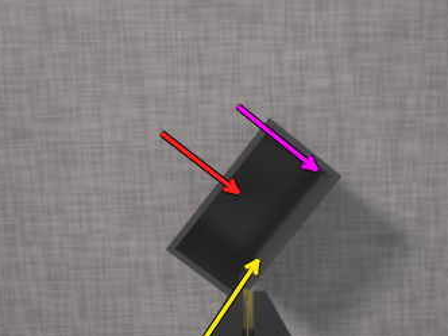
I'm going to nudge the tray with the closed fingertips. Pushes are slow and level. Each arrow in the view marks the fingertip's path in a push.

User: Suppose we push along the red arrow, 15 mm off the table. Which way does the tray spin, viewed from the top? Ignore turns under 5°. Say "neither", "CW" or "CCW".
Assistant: neither
